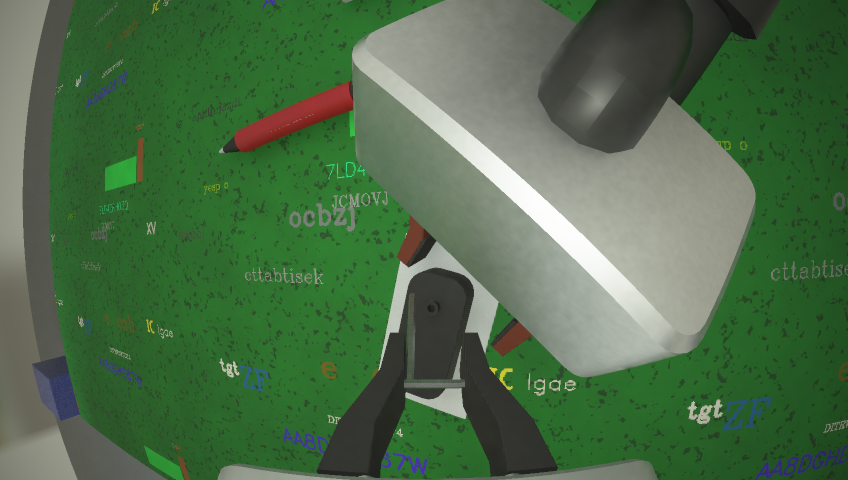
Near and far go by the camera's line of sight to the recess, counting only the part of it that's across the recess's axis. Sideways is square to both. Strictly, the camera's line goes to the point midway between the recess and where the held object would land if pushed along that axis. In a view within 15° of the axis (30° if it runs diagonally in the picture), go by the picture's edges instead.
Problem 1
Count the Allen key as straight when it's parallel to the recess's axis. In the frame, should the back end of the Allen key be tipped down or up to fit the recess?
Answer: up

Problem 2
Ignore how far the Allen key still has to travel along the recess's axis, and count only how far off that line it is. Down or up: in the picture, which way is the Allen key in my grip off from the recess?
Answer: up

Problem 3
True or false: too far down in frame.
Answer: False

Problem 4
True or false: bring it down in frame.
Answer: True

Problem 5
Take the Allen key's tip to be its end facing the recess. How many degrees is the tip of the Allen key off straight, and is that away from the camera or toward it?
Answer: 4°, away from the camera

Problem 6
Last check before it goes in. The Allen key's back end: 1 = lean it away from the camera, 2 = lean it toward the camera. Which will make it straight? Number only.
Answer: 1
